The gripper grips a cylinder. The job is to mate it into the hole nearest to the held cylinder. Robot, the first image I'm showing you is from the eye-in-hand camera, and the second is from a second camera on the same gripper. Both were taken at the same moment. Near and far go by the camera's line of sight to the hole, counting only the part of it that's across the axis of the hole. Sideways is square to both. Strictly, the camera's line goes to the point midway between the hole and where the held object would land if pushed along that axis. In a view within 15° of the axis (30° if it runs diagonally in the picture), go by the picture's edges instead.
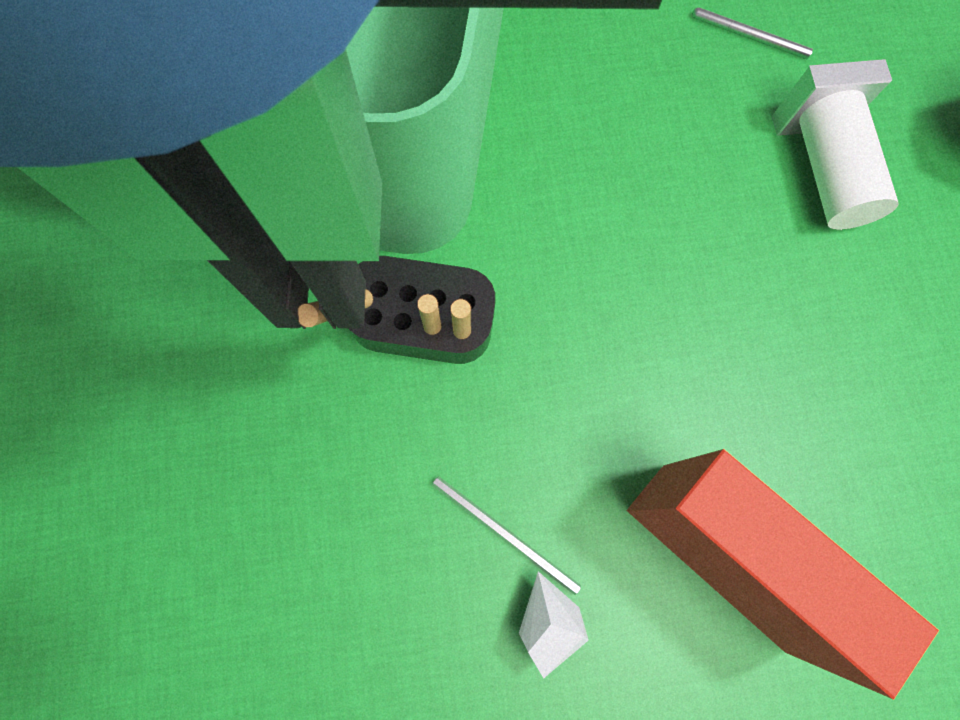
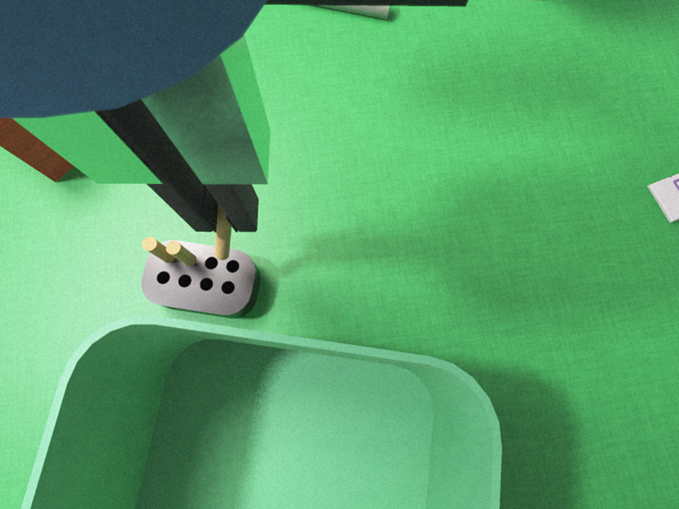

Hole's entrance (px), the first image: (373, 317)
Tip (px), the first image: (363, 298)
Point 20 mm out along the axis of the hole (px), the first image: (362, 295)
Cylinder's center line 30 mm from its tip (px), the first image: (316, 312)
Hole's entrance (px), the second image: (232, 266)
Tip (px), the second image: (221, 254)
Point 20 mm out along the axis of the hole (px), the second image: (221, 255)
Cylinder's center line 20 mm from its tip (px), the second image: (224, 221)
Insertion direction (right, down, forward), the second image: [-0.01, 0.25, 0.97]
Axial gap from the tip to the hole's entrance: 19.1 mm
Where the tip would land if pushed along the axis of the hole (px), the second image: (232, 265)
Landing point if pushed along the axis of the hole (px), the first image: (373, 318)
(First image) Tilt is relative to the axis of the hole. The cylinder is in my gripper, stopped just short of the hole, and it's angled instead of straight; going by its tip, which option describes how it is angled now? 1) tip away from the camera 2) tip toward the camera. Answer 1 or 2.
1
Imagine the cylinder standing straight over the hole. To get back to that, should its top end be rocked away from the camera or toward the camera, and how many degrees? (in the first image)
Away from the camera, 19.1 degrees.
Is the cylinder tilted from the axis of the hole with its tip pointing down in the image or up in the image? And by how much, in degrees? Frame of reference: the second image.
Down, 27.2 deg
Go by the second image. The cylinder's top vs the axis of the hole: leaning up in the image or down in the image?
Up
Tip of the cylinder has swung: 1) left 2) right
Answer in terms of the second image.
1
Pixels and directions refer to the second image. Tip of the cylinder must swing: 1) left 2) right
2
